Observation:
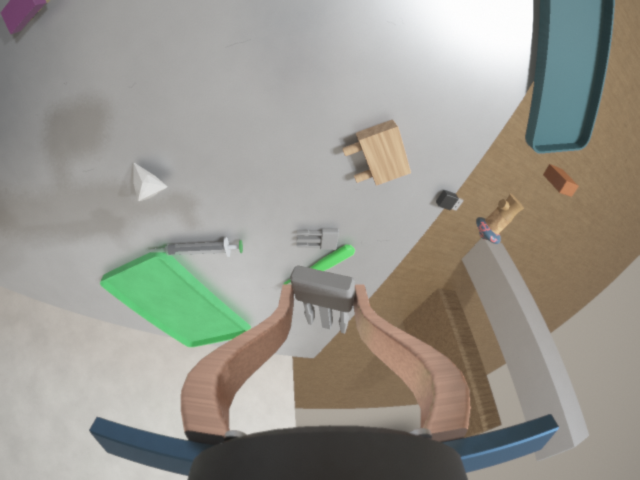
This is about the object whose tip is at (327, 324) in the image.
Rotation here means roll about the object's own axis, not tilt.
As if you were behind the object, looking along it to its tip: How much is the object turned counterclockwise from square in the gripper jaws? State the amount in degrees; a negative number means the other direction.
-18
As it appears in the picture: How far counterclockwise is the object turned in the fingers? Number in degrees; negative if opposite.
-18
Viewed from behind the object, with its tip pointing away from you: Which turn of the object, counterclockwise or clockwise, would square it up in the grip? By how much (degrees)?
Counterclockwise, 18°
